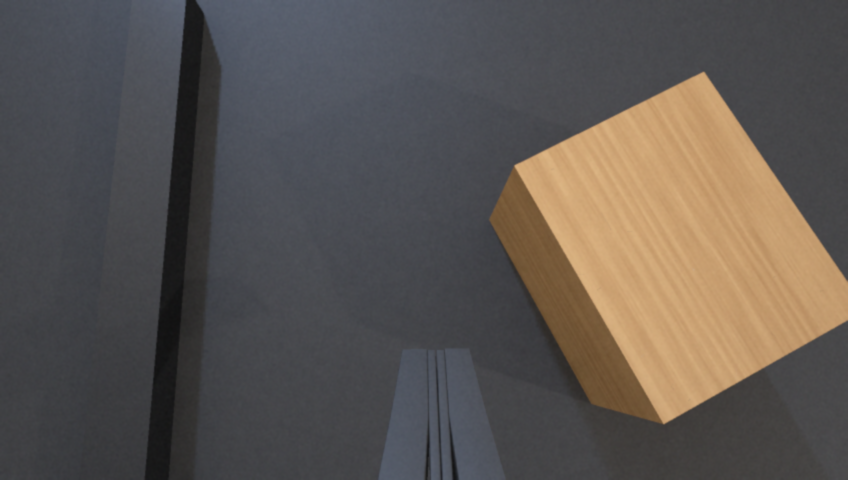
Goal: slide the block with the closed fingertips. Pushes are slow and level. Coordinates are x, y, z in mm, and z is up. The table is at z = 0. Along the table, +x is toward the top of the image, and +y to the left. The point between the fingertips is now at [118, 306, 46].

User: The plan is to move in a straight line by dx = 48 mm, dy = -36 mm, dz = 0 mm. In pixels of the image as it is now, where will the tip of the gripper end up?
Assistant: [571, 175]

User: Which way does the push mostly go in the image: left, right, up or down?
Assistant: up

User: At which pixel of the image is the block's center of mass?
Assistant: [641, 256]

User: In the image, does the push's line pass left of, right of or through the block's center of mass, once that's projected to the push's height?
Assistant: Left of it

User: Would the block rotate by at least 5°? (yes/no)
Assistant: yes
